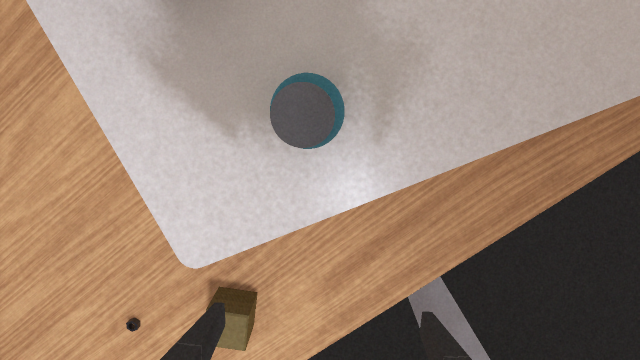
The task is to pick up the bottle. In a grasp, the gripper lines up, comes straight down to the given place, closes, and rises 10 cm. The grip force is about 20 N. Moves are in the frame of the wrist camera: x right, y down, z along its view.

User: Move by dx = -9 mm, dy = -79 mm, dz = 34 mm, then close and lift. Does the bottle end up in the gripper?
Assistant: Yes.
